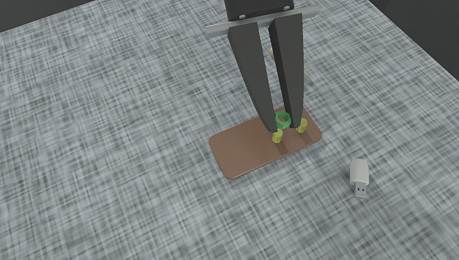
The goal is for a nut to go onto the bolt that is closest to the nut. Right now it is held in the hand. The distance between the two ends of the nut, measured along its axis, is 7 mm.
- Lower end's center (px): (280, 122)
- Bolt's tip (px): (278, 132)
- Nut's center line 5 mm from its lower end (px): (282, 118)
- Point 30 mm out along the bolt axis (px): (282, 113)
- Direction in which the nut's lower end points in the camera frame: [-0.15, 0.50, 0.85]
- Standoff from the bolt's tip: 13.1 mm
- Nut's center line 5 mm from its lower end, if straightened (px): (281, 119)
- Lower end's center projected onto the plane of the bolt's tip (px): (278, 129)
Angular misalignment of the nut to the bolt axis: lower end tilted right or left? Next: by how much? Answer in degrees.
Can't tell exactly from this view: somewhere between 35.0° left and 6.0° left. I'd look again from closer, or from another side.
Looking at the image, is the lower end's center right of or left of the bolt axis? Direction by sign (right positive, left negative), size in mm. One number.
0.0
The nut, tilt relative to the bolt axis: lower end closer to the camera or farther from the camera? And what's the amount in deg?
Can't tell exactly from this view: probably between 10.0° closer and 20.0° farther. A closer look or another angle would help.
